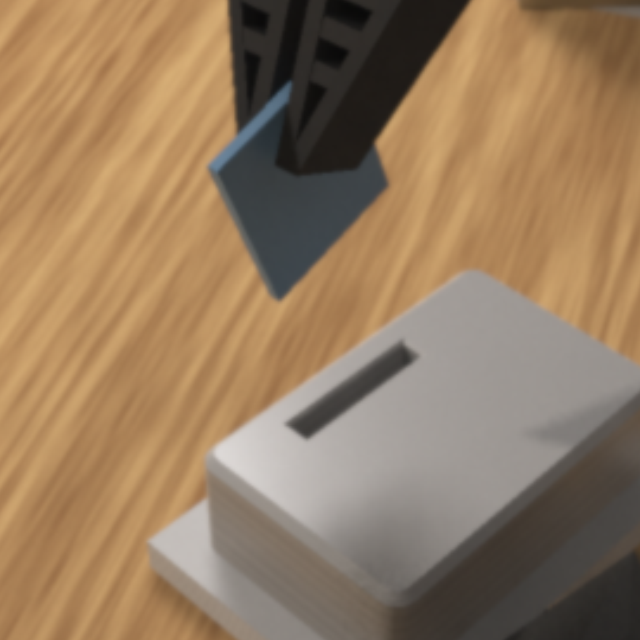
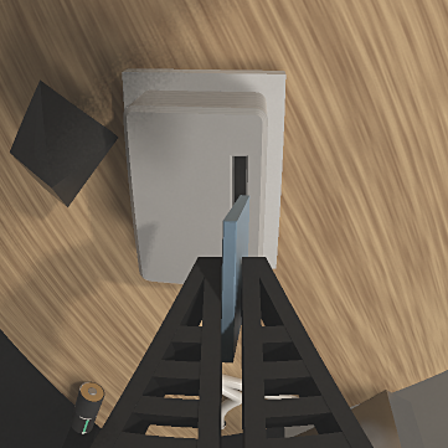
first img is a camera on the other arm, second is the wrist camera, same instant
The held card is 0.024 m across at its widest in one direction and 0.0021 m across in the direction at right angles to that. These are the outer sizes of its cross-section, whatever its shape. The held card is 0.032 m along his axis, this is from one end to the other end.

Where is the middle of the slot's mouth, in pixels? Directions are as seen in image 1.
(357, 387)
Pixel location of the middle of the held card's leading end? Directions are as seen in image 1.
(330, 240)
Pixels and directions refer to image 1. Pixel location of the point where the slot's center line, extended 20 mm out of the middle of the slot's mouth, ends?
(358, 291)
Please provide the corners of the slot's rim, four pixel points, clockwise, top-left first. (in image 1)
(288, 424), (403, 341), (422, 353), (307, 437)
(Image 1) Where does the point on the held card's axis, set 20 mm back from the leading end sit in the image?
(297, 159)
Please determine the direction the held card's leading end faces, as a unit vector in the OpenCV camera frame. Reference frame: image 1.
[0.19, 0.53, 0.83]
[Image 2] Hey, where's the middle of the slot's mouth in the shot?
(238, 197)
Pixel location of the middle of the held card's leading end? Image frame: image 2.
(243, 246)
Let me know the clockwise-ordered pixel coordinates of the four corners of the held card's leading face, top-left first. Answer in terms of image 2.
(240, 194), (249, 195), (246, 295), (237, 295)
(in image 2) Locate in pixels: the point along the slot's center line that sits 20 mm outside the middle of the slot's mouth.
(234, 234)
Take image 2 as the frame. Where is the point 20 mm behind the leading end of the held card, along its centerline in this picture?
(235, 273)
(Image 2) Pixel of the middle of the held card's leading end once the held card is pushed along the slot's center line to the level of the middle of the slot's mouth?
(247, 187)
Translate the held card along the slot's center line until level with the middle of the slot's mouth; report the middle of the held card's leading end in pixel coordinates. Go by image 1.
(330, 390)
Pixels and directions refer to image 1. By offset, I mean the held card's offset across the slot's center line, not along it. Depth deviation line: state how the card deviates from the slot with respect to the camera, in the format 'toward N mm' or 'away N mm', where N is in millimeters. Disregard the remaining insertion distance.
toward 0.7 mm
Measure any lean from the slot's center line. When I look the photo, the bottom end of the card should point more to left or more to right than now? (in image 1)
left
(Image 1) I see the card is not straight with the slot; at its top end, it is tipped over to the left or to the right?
It is tipped to the left.
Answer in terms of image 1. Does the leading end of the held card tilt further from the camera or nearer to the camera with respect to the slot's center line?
Further
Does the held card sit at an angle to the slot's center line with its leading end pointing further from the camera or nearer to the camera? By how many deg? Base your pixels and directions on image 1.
Further, 17°
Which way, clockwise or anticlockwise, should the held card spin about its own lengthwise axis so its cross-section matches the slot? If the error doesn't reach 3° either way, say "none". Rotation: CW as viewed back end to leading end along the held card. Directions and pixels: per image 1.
none
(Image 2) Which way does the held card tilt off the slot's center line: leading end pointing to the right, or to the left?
Right
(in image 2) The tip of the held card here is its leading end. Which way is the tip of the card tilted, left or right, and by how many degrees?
Right, 4 degrees
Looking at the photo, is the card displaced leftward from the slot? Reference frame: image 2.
No
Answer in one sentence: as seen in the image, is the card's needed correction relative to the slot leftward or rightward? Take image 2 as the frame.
Its needed correction is leftward.
